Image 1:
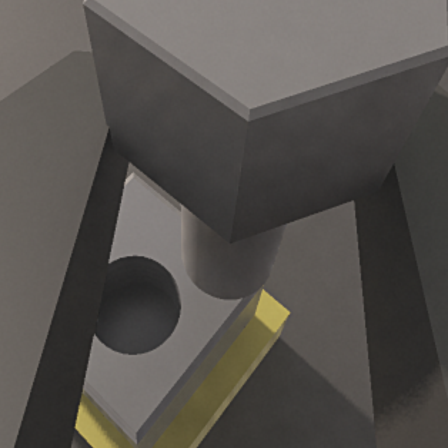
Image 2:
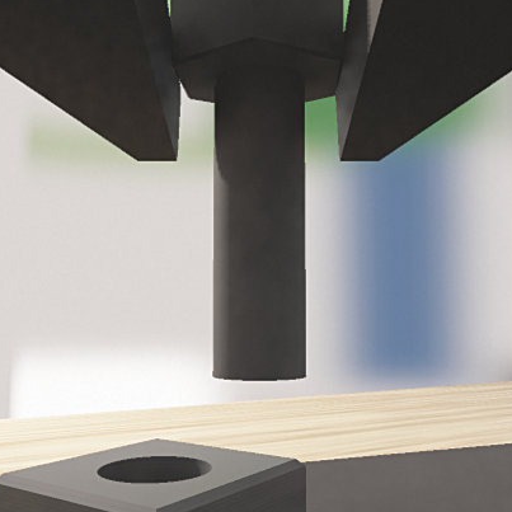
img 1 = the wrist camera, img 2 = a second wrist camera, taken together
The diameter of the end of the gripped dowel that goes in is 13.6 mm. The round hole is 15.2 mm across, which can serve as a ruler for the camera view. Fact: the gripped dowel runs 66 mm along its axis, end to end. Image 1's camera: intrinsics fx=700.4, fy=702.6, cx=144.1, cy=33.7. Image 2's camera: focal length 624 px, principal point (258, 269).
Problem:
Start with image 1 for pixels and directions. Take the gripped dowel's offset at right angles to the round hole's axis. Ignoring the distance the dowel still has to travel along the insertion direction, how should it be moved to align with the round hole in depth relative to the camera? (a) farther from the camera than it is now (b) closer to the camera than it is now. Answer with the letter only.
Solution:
b
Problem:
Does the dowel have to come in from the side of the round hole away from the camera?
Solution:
Yes
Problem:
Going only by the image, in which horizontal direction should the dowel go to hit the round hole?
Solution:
Leftward
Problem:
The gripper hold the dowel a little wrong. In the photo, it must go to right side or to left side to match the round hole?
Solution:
Left side
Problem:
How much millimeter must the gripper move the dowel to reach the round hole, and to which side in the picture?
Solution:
14.6 mm to the left
